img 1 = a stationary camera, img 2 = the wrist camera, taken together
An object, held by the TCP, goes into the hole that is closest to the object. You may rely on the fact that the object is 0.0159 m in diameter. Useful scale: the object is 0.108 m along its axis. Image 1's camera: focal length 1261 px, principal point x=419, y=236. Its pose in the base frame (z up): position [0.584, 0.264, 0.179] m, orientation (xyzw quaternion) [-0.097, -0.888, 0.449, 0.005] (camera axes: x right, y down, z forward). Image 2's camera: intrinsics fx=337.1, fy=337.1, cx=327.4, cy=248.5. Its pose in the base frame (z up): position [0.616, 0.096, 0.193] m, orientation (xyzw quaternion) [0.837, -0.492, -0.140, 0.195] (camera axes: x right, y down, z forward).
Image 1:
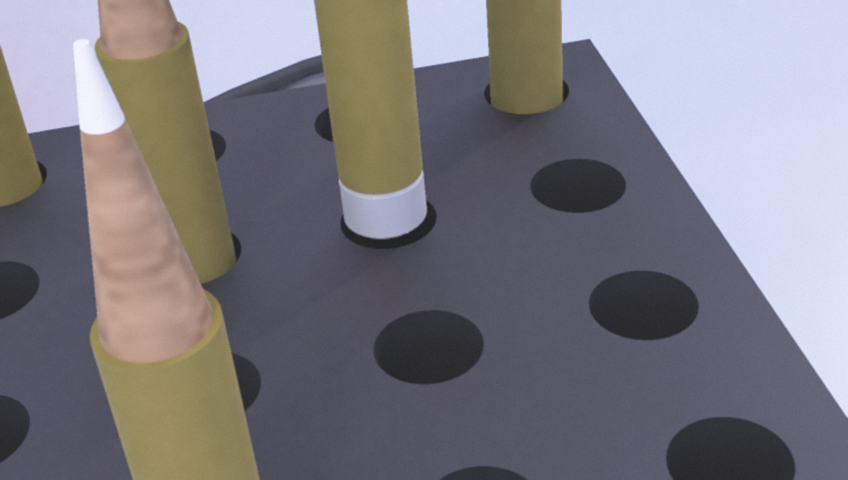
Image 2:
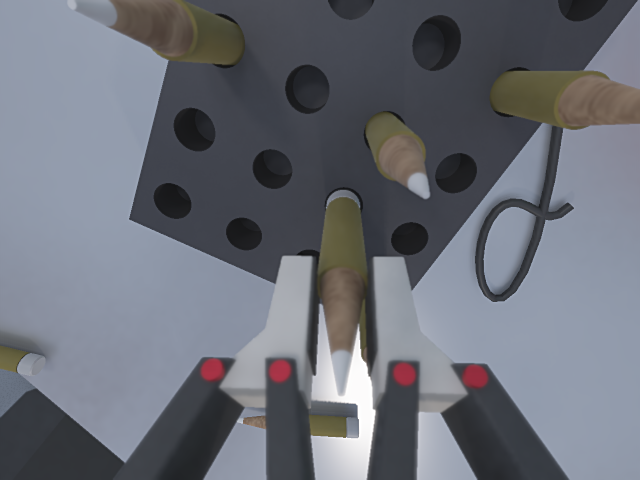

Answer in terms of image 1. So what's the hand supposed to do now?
It's lined up and straight, so push it straight in.
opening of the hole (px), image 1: x=388, y=219
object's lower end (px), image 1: x=385, y=217
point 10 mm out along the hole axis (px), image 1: x=383, y=176
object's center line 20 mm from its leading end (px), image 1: x=375, y=128
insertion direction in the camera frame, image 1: [0.08, 0.80, 0.60]
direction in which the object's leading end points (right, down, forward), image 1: [0.08, 0.80, 0.60]
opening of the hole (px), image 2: x=343, y=205
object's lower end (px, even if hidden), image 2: x=343, y=205
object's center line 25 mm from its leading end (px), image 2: x=342, y=225
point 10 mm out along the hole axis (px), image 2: x=343, y=213
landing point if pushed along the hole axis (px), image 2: x=343, y=204
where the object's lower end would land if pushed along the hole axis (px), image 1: x=386, y=222
